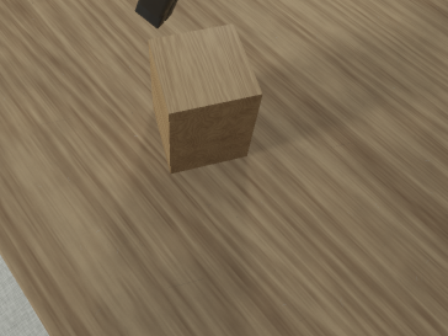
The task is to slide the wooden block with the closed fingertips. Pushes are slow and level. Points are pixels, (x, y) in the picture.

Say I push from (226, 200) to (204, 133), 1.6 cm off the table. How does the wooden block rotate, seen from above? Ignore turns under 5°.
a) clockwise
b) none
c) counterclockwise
b
